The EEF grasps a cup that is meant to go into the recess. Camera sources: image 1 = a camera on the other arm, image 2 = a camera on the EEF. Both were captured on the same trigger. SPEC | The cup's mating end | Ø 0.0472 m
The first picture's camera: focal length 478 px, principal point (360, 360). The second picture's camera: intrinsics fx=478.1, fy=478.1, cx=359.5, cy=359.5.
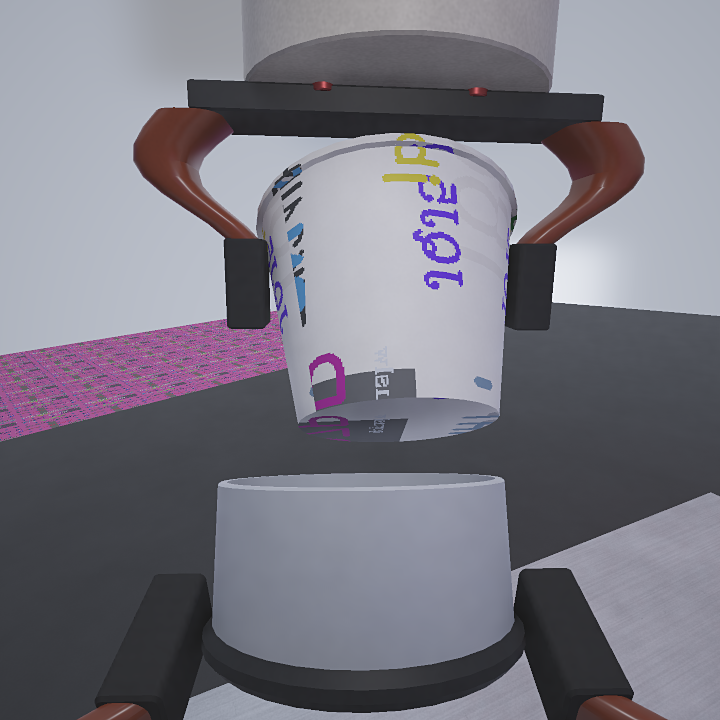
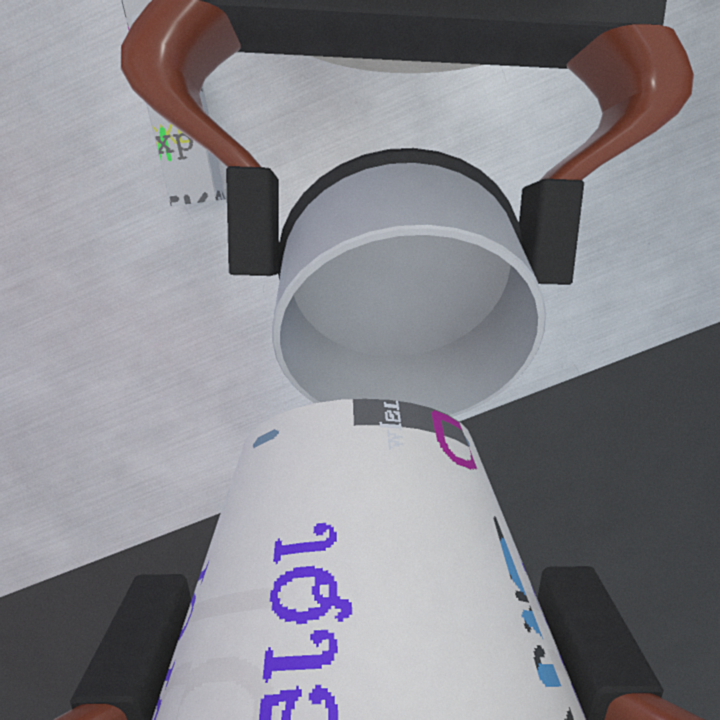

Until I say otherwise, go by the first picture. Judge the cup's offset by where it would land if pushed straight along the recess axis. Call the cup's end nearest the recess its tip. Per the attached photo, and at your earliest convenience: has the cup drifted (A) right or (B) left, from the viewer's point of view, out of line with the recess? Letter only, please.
A
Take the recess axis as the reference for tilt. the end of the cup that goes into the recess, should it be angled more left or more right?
left
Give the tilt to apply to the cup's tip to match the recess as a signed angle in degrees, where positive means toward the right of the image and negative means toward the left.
-2°
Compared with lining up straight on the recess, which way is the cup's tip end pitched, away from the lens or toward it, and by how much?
Toward the lens, 9°
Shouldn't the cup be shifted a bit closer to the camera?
Yes
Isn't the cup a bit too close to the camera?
No
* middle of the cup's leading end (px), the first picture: (397, 424)
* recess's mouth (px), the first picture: (361, 478)
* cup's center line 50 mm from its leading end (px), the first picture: (386, 244)
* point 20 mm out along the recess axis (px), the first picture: (359, 375)
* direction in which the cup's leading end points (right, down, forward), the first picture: [0.04, 0.94, -0.34]
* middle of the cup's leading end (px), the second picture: (358, 455)
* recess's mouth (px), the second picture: (407, 346)
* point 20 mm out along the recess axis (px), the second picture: (418, 430)
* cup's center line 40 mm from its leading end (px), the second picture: (365, 687)
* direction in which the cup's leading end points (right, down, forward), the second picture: [-0.03, -0.82, 0.57]
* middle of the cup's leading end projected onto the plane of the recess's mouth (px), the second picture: (357, 412)
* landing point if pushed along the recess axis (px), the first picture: (399, 473)
